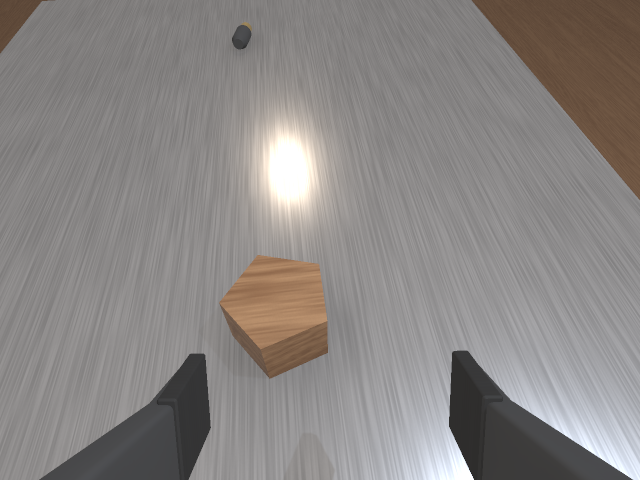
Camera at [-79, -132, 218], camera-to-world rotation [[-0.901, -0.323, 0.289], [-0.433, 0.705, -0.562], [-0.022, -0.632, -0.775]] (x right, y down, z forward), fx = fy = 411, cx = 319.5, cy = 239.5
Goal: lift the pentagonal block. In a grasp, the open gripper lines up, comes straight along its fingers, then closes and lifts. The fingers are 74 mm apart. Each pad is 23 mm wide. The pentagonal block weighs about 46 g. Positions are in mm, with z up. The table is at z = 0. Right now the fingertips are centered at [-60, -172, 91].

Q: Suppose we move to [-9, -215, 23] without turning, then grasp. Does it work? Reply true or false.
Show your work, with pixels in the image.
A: Open fingertips: [207, 321] and [346, 319]
Their height above the table: 23 mm
Way in: clear.
The fingers overlap it by 26 mm from their tips.
Width at the pads: 54 mm
Once gripped, the pads press on it head-on.
Weight: about 46 g
Center of mass: [280, 314]
The pads can hold that.
Answer: true

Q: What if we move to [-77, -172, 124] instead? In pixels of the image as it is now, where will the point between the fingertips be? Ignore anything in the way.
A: [393, 372]

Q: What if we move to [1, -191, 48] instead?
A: [227, 327]

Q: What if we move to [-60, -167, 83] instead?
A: [323, 412]

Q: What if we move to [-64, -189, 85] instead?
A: [361, 354]

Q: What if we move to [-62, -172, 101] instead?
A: [337, 382]

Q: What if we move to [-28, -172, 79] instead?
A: [248, 364]

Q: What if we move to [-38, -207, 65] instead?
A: [317, 312]

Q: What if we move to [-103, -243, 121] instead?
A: [544, 213]
